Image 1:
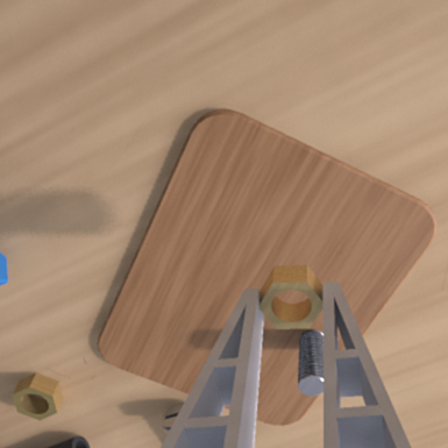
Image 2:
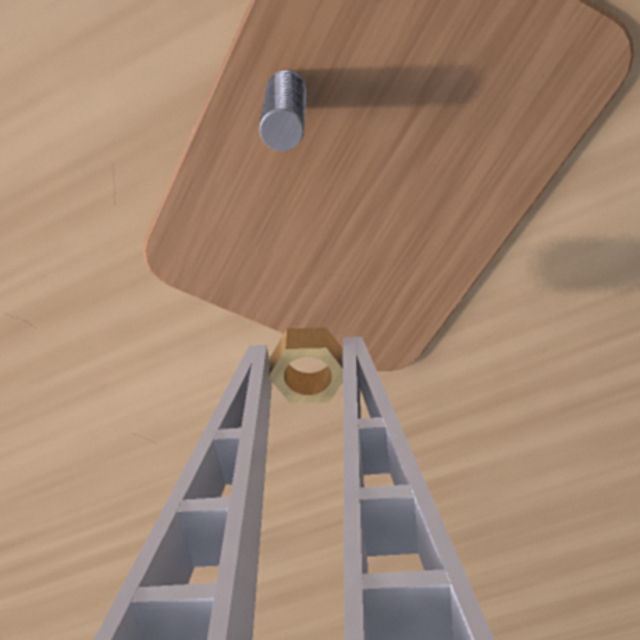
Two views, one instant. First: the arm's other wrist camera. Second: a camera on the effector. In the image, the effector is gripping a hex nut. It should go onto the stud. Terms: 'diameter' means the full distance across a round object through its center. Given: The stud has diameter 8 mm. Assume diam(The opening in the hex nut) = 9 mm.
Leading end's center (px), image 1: (292, 288)
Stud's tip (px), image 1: (311, 386)
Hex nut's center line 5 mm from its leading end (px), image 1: (291, 301)
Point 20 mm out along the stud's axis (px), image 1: (311, 442)
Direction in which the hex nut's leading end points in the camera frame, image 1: [0.03, -0.58, 0.81]
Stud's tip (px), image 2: (281, 131)
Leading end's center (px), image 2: (308, 354)
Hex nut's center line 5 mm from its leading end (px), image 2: (308, 370)
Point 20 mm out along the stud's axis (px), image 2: (275, 182)
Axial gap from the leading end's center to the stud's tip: 10.7 mm
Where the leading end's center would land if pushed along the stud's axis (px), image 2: (309, 321)
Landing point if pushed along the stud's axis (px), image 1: (293, 262)
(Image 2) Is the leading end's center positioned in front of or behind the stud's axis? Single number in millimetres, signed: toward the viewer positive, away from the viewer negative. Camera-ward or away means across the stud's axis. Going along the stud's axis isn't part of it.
-40.0
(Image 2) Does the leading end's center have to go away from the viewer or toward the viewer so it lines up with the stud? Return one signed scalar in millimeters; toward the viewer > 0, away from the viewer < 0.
40.0
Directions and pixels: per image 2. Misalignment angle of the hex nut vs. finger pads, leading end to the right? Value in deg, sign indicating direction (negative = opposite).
0.0
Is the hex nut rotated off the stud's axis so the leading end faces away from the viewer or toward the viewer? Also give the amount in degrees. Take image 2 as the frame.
0.8° away
